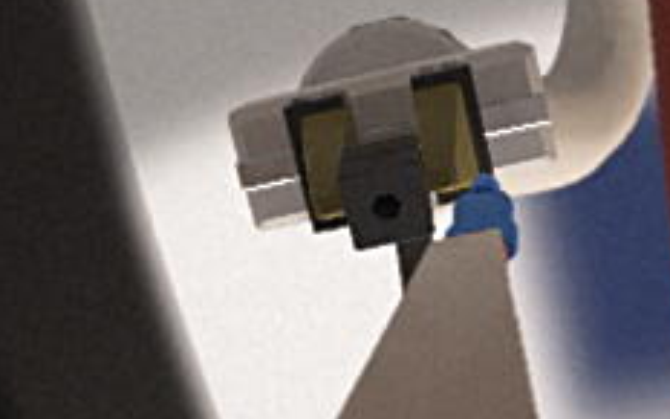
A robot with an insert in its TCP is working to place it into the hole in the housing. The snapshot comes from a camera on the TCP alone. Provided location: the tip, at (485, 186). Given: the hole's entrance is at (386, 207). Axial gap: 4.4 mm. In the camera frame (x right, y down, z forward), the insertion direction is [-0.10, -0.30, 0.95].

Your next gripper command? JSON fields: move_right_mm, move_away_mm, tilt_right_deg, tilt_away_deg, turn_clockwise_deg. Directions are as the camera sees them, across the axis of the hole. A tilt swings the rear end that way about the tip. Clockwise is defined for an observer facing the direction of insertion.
{"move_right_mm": -20.8, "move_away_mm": 2.3, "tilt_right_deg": 6, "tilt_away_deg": 7, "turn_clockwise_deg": -5}
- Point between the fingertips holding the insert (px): (479, 290)
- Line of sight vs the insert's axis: 12°
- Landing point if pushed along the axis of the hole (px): (483, 179)
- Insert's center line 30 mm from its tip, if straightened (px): (503, 238)
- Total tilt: 9°
